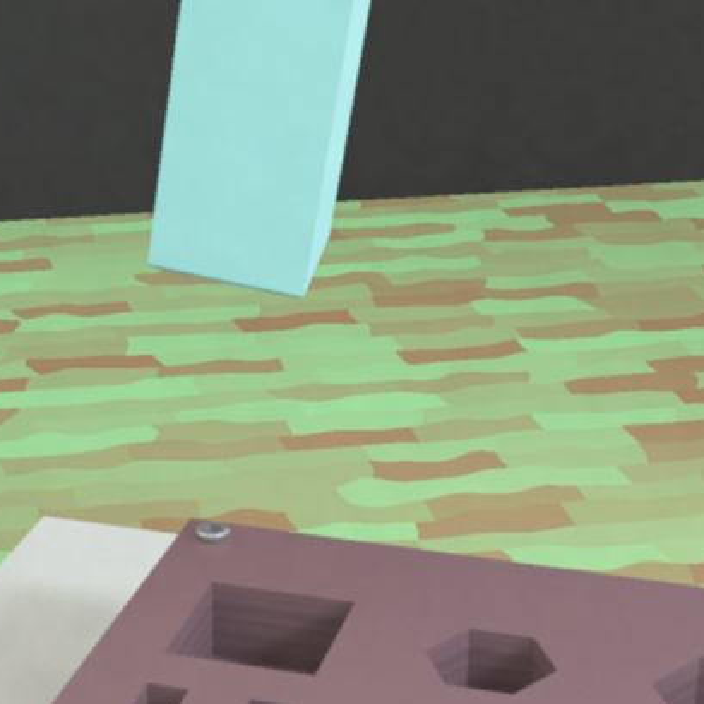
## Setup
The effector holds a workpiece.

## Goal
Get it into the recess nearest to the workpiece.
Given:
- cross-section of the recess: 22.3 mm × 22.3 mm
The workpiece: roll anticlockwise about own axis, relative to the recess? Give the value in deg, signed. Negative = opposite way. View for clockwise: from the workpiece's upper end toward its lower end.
6
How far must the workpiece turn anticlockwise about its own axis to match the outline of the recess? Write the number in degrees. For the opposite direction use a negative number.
-6
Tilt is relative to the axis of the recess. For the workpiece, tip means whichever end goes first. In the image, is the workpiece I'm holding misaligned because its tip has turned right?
No
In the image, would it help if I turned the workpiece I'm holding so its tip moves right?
Yes
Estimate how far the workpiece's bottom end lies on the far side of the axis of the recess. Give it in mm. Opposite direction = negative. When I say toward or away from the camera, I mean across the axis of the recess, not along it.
0.2
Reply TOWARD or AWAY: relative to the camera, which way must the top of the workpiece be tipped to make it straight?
AWAY
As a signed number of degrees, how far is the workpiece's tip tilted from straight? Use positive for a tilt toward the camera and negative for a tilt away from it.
-5°
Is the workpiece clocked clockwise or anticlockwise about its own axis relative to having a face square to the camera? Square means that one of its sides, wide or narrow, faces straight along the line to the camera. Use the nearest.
Clockwise
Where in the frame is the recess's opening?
[261, 626]
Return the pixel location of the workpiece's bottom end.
[239, 256]
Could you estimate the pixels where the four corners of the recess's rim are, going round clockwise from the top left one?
[211, 581], [355, 602], [315, 675], [163, 652]
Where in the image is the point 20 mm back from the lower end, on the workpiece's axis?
[261, 114]
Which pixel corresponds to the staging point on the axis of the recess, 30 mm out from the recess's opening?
[261, 437]
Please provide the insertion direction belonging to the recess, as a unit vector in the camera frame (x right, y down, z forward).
[0.00, 0.90, 0.43]
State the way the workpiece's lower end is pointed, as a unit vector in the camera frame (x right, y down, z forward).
[-0.14, 0.85, 0.50]
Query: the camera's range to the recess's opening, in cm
30.5 cm
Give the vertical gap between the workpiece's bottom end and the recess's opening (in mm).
56.5
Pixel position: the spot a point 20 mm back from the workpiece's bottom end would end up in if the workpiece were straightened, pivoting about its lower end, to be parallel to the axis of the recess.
[239, 109]
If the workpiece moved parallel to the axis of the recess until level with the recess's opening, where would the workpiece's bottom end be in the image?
[241, 626]
